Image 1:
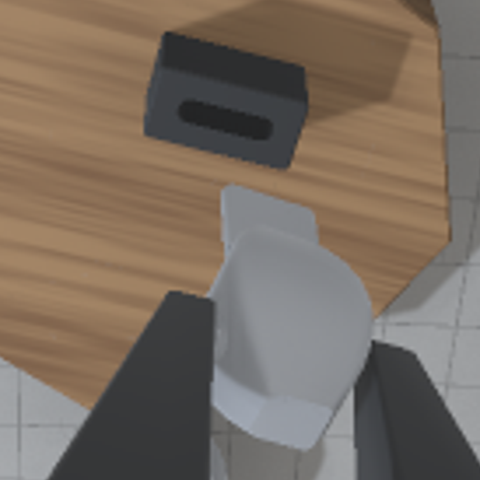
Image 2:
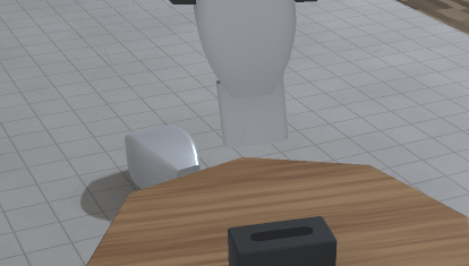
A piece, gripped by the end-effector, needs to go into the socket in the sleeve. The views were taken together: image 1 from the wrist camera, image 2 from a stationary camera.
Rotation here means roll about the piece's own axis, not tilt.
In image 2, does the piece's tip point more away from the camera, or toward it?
Away
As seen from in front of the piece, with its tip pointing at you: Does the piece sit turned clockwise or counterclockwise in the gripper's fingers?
Counterclockwise
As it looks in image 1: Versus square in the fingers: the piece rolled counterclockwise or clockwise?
Clockwise
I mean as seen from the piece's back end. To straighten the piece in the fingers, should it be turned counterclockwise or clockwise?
Counterclockwise
